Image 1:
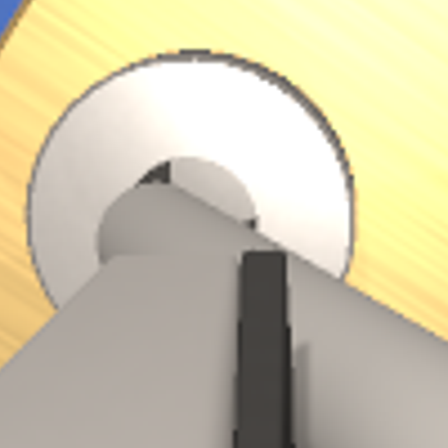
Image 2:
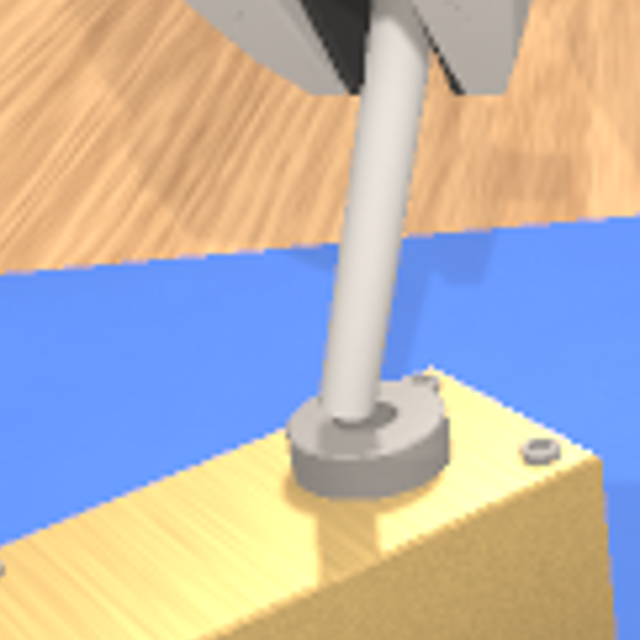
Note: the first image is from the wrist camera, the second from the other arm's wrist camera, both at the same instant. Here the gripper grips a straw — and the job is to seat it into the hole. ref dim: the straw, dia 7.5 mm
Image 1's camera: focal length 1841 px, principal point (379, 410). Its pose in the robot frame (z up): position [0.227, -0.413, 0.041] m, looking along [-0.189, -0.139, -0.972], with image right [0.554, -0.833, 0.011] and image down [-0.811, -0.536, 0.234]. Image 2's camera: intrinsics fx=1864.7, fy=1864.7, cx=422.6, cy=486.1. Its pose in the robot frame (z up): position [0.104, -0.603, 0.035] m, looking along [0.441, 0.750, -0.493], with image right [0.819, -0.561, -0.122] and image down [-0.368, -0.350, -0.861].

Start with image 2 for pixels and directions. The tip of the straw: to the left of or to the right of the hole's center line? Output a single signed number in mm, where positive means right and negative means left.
-2.2
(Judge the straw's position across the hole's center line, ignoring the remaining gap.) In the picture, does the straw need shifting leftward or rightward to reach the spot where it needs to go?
It needs shifting rightward.
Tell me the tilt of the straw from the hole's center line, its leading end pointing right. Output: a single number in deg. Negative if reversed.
-15
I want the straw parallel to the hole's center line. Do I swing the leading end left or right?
right
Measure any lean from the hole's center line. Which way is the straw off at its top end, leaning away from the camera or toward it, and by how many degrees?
Toward the camera, 8°
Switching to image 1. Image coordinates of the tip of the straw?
(155, 241)
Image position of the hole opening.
(190, 223)
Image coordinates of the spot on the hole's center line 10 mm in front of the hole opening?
(175, 246)
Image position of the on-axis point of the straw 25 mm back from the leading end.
(247, 311)
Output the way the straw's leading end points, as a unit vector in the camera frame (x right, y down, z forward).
[-0.30, -0.23, 0.93]
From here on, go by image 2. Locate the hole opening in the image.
(365, 416)
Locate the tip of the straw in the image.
(346, 403)
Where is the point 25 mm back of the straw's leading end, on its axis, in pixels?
(372, 234)
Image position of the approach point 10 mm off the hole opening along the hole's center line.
(355, 347)
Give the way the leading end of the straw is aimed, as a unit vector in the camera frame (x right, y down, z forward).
[-0.15, 0.80, 0.58]
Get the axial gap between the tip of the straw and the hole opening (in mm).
2.2
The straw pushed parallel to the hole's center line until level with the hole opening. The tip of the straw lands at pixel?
(349, 418)
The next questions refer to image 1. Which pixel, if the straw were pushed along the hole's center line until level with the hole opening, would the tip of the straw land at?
(159, 236)
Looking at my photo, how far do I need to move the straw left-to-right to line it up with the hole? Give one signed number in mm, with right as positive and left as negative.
+2.0 mm
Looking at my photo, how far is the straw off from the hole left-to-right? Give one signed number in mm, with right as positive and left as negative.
-2.0 mm
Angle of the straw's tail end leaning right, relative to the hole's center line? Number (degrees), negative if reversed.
17
